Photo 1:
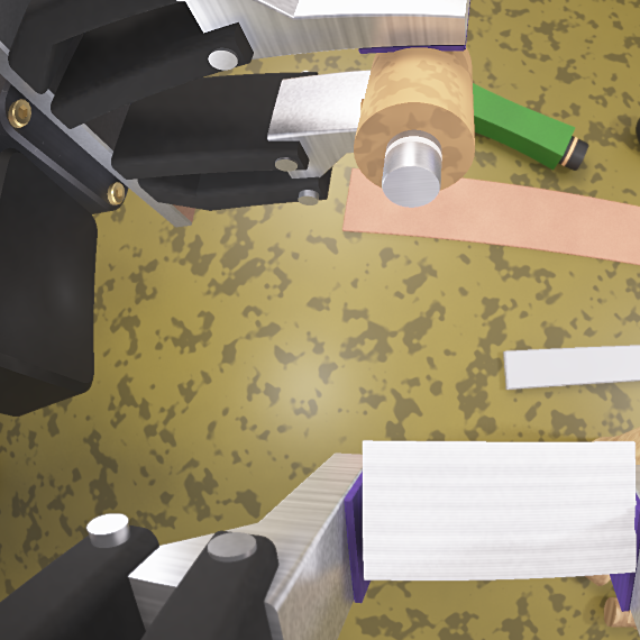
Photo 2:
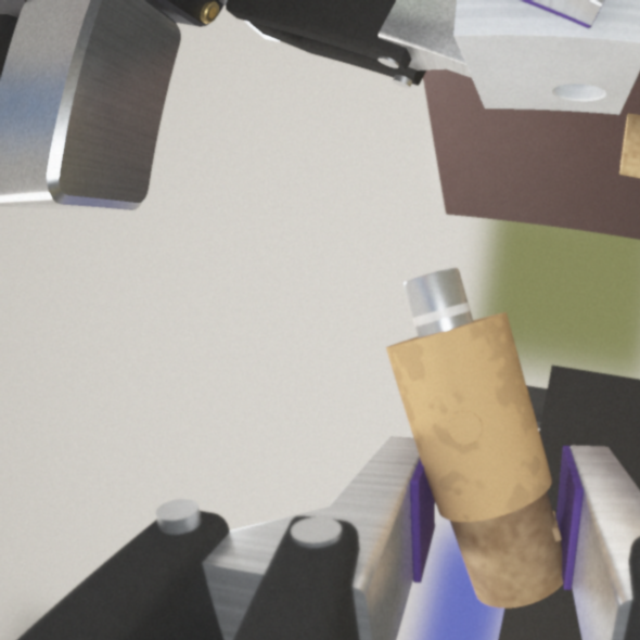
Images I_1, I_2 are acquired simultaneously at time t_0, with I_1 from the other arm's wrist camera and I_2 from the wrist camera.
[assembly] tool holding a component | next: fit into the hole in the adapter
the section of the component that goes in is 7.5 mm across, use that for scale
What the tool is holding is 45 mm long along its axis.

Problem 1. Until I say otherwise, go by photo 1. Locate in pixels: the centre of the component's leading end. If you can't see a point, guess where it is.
(411, 187)
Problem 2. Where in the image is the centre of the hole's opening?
(528, 448)
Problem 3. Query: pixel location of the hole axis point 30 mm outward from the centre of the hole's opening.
(526, 257)
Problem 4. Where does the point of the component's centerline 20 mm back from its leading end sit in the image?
(418, 101)
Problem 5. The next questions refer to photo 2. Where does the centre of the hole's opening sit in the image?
(579, 92)
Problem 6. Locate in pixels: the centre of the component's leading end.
(430, 275)
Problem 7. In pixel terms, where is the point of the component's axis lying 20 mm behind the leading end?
(472, 421)
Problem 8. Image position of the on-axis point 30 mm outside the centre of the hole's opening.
(571, 272)
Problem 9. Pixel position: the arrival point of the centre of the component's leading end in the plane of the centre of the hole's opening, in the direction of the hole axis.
(442, 49)
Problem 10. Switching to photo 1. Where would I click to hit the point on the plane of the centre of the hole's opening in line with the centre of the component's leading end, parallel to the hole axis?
(398, 440)
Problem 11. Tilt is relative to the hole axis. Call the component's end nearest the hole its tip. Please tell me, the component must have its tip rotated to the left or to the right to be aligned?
To the left.
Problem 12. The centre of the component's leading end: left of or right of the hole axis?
Left
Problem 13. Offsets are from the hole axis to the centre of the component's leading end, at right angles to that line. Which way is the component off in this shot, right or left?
It's off to the left.
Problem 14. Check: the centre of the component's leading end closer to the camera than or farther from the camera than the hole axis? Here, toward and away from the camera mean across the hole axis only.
Closer
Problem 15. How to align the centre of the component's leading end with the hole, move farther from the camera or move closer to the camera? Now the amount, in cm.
1.97 cm farther
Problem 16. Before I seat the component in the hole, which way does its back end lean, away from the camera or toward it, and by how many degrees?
Away from the camera, by 17.5 degrees.
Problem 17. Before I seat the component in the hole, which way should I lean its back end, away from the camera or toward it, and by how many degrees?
Toward the camera, by 17.5 degrees.
